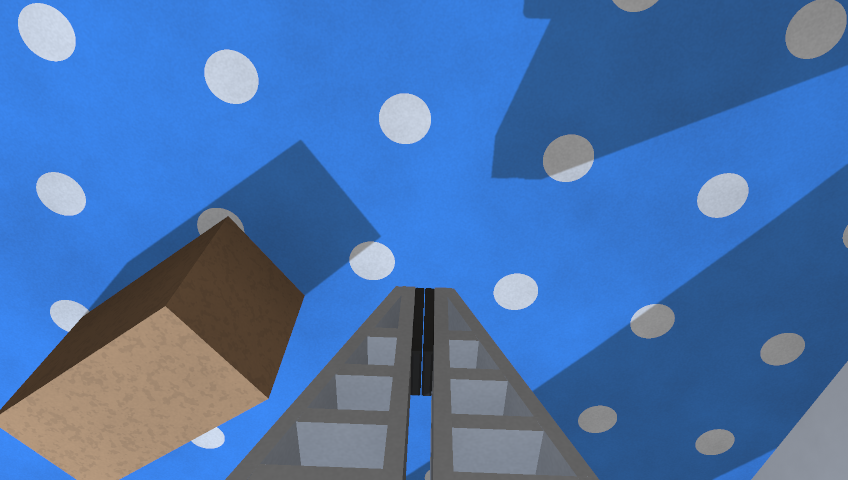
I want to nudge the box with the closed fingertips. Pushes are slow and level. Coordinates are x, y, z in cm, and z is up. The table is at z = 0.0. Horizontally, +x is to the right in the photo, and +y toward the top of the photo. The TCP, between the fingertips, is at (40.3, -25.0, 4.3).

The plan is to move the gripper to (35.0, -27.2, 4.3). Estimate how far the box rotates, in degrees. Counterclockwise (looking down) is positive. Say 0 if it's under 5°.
0

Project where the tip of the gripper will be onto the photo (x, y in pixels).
(226, 371)

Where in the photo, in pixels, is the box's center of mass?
(162, 352)

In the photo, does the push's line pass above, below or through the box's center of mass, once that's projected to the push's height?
Through it

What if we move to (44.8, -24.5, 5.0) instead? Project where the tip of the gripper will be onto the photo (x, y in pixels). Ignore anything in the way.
(611, 307)
